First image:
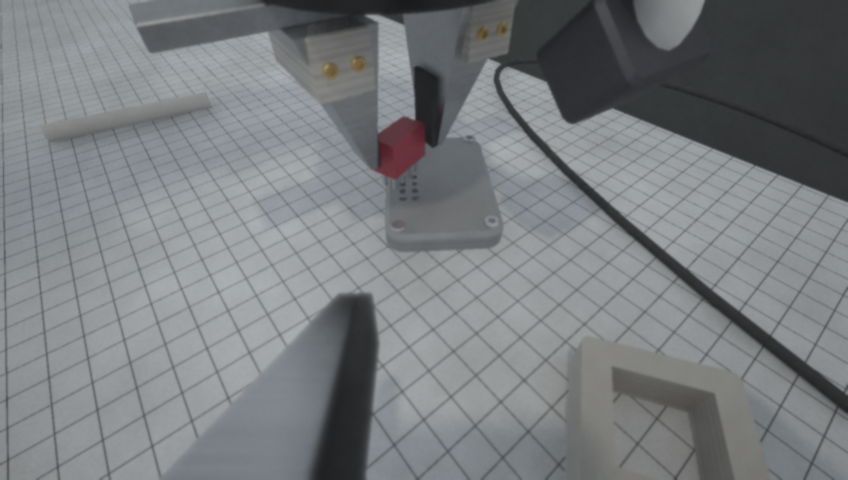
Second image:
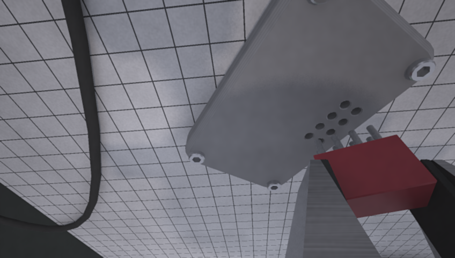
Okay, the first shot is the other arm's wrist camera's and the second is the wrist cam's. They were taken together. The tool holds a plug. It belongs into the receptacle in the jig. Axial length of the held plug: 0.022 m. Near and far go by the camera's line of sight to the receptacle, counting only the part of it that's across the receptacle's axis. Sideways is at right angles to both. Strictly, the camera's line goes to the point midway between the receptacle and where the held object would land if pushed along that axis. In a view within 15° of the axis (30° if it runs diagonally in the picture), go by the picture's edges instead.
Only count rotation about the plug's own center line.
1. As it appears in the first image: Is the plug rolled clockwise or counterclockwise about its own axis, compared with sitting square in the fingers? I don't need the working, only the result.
counterclockwise
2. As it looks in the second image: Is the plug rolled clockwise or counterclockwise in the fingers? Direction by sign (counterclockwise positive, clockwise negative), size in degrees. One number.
+23
